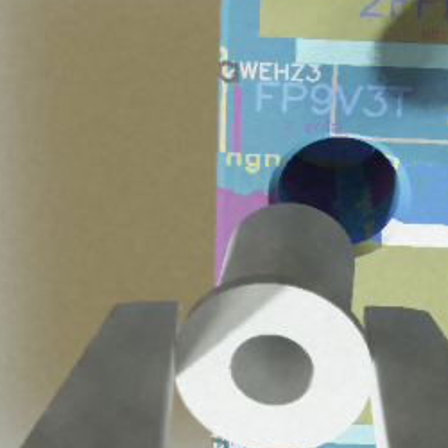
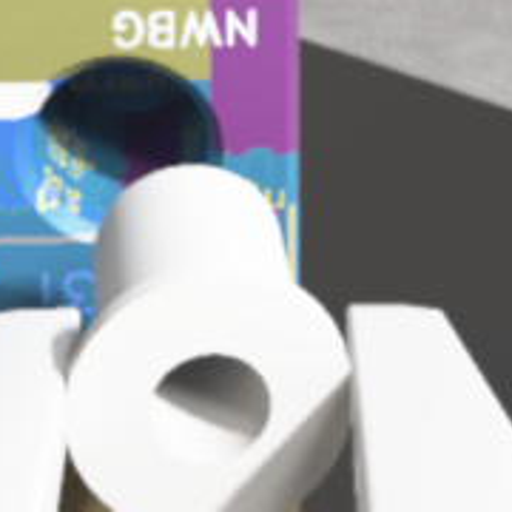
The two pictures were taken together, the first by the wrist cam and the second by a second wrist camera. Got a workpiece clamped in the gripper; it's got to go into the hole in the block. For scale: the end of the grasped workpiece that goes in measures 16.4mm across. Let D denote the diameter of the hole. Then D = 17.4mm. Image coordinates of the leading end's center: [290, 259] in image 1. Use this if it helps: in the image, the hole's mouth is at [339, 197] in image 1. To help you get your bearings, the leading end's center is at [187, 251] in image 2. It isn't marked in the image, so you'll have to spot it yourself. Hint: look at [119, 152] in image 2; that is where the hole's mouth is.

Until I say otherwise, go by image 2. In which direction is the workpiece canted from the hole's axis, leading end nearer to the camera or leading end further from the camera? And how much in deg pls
1° further
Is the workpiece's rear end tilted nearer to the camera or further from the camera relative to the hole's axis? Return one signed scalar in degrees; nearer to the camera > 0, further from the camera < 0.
1
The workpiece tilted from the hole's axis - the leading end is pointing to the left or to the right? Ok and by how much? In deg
5° left
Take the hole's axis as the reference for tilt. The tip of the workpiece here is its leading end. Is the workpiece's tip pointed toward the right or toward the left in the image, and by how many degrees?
Toward the left, 5°
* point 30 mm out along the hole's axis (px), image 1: [347, 317]
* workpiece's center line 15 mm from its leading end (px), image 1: [279, 327]
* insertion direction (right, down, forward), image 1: [0.01, -0.34, 0.94]
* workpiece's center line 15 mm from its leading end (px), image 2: [201, 347]
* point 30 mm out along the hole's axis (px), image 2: [102, 327]
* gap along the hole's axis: 18.0 mm
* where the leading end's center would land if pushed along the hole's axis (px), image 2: [190, 154]
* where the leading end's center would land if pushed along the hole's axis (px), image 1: [291, 192]
